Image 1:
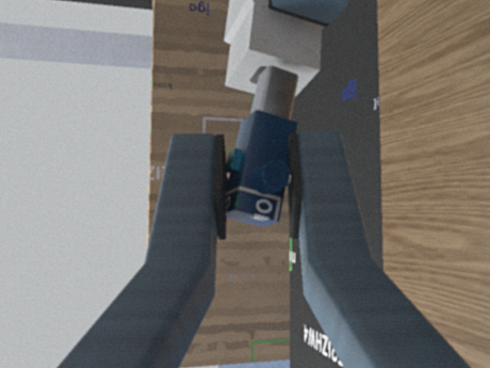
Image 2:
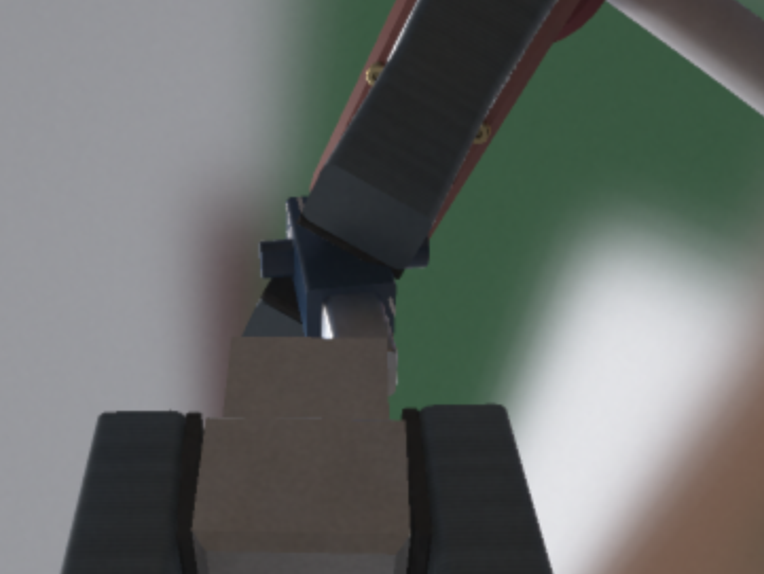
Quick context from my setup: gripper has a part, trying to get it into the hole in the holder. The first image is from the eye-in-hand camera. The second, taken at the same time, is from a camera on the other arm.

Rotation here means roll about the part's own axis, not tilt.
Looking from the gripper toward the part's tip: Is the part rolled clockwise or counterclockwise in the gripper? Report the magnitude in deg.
Clockwise, 20 degrees

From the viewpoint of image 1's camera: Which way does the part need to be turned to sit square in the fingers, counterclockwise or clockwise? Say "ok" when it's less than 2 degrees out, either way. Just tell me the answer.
Counterclockwise

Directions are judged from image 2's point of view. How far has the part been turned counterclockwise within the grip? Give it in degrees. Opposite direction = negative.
+20
